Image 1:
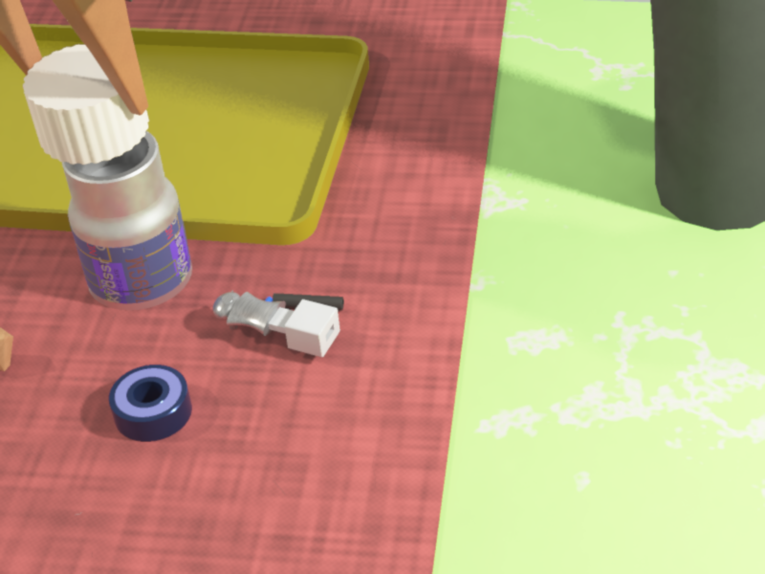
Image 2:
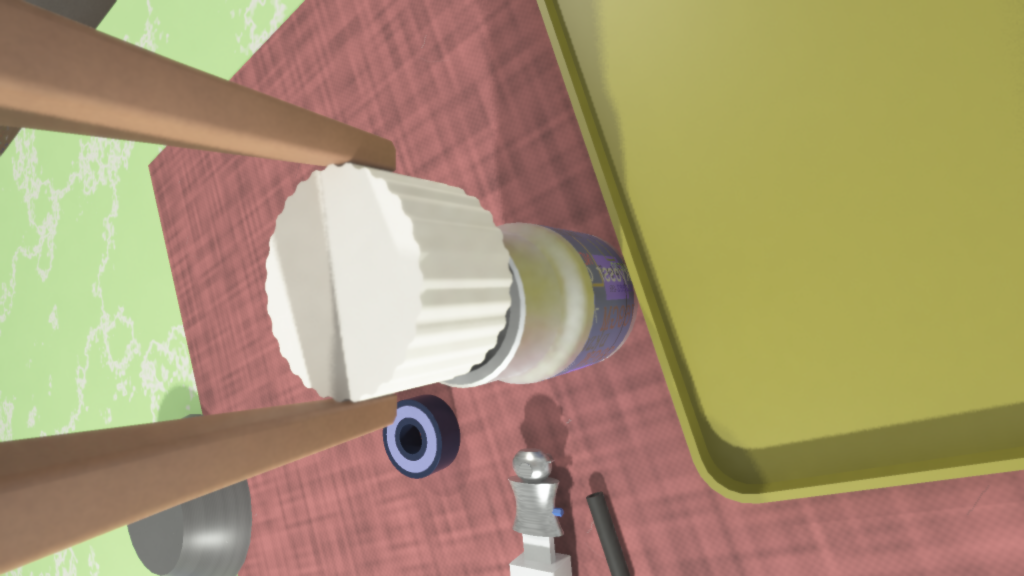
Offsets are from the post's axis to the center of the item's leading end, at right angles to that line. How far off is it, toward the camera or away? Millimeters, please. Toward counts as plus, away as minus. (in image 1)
-4.8 mm

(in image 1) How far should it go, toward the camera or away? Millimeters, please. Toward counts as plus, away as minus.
+4.8 mm

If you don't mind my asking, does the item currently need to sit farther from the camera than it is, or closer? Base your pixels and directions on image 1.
closer

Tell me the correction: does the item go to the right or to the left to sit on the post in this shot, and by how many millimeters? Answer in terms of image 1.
To the right, 3.9 millimeters

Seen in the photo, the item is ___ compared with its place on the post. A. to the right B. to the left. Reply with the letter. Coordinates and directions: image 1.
B
